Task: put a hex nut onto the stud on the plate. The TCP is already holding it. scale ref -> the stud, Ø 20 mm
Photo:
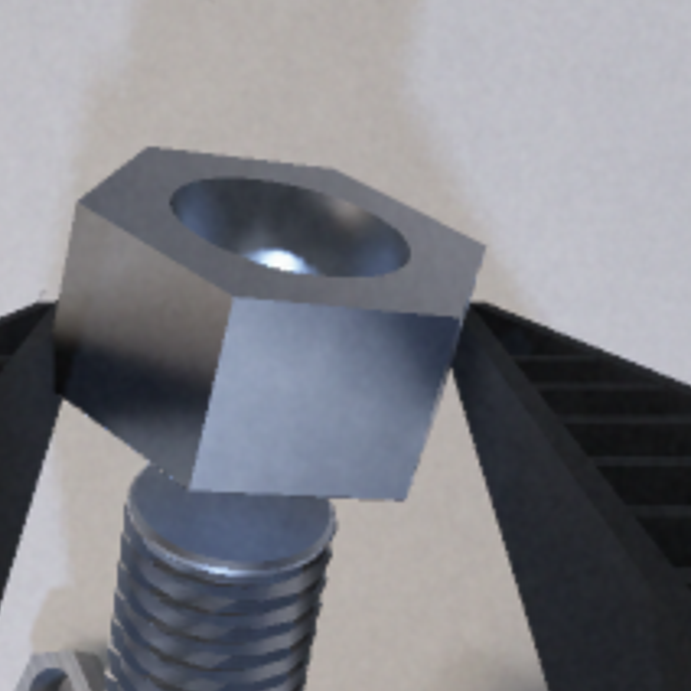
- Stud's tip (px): (232, 500)
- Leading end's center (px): (248, 400)
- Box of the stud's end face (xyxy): [134, 445, 329, 562]
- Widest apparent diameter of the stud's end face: 197 px
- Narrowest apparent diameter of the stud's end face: 114 px
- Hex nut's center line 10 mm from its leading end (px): (273, 299)
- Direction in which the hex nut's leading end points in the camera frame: [-0.21, 0.90, 0.38]
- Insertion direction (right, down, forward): [-0.13, 0.88, 0.46]
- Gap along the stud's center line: 11 mm
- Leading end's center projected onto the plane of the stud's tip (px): (233, 499)
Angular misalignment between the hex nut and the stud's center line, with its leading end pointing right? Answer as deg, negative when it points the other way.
-4
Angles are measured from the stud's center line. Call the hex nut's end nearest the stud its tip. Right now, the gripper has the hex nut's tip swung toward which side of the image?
Left
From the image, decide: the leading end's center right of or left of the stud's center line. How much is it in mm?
0 mm
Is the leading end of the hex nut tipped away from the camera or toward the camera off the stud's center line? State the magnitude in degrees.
5° toward
